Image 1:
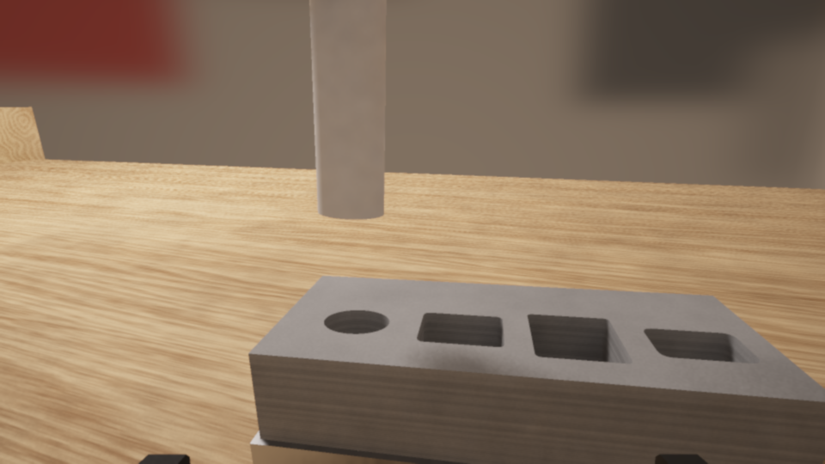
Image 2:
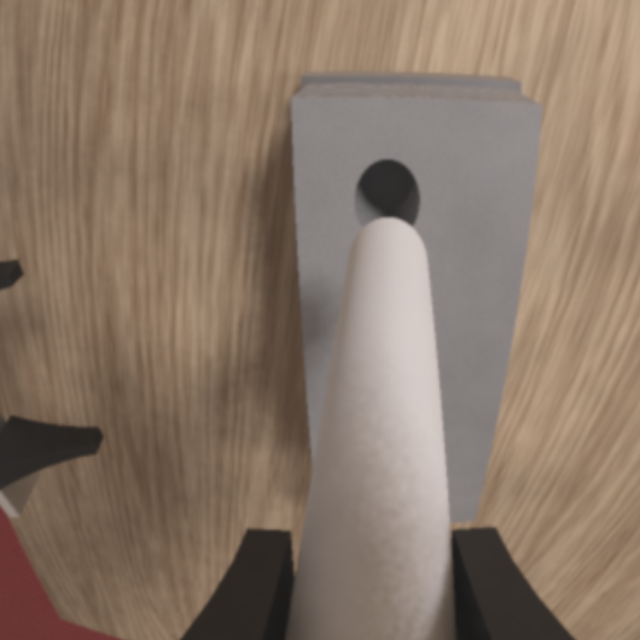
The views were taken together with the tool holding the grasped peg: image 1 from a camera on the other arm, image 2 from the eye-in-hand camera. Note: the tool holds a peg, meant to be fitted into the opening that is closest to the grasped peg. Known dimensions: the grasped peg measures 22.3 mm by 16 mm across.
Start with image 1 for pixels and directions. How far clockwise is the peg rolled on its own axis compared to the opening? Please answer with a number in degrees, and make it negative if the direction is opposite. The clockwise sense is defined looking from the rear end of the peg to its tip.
0.0
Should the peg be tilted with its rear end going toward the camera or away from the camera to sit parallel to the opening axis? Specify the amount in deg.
1.8° away
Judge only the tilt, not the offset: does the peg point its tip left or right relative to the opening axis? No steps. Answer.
Left
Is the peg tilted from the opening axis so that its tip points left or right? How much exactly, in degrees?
2.2° left
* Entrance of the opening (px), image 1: (356, 321)
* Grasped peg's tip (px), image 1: (350, 212)
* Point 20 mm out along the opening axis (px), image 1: (353, 269)
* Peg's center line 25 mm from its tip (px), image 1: (349, 135)
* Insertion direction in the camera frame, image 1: [0.01, 0.96, 0.28]
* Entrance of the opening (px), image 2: (387, 202)
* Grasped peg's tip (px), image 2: (387, 268)
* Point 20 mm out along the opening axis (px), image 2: (387, 230)
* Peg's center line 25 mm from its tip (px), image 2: (384, 344)
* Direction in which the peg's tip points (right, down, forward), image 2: [0.06, -0.49, 0.87]
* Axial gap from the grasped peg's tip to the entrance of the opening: 40 mm
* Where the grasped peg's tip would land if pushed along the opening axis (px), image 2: (386, 202)
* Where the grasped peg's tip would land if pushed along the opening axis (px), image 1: (357, 321)
